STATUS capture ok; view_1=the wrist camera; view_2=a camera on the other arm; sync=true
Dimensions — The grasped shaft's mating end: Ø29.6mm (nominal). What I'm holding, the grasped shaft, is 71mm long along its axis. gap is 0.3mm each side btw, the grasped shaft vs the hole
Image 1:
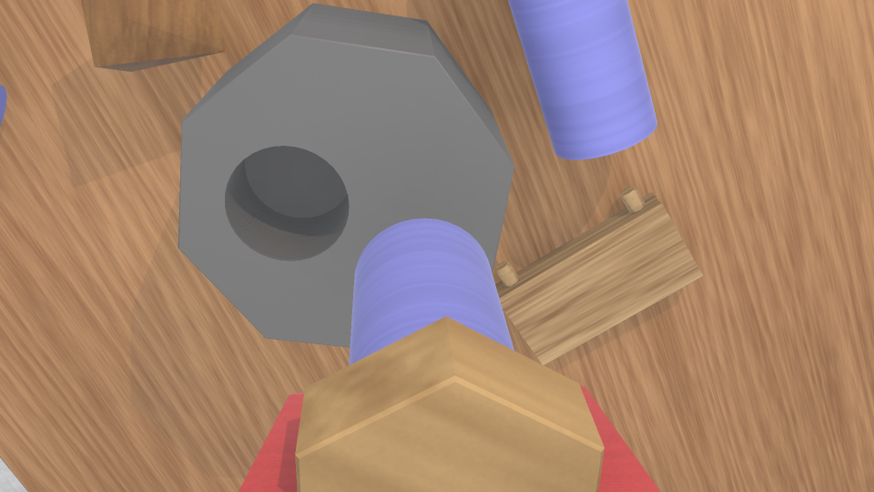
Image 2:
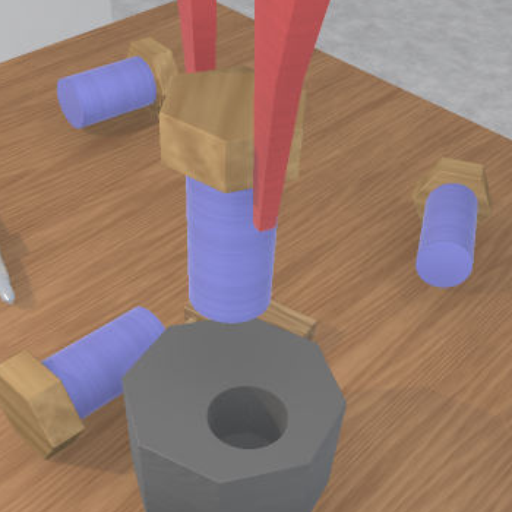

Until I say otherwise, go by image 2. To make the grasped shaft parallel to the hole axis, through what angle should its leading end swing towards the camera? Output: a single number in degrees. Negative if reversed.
-1

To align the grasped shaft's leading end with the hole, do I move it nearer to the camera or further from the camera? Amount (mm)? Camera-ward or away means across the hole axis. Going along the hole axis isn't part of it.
nearer, 31.8 mm

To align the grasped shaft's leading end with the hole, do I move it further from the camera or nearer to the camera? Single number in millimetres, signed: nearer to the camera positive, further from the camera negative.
31.8

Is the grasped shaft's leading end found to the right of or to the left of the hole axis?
left

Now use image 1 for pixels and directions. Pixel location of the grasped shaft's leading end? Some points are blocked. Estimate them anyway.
[423, 281]

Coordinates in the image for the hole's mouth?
[287, 205]

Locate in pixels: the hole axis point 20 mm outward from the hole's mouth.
[276, 238]

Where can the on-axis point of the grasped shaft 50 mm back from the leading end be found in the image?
[438, 424]

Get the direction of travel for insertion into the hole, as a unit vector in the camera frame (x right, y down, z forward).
[-0.05, -0.41, 0.91]

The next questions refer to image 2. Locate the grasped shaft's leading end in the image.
[230, 295]

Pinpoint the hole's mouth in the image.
[247, 416]

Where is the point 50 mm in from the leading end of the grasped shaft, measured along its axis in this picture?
[233, 169]

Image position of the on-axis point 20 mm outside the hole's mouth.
[250, 379]

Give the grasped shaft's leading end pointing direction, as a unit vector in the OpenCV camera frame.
[-0.07, 0.63, 0.77]

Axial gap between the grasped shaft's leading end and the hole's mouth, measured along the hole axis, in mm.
29.8 mm

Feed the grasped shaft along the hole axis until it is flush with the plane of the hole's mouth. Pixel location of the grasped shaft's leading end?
[228, 353]

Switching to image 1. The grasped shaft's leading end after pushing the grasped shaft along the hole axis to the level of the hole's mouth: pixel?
[419, 228]
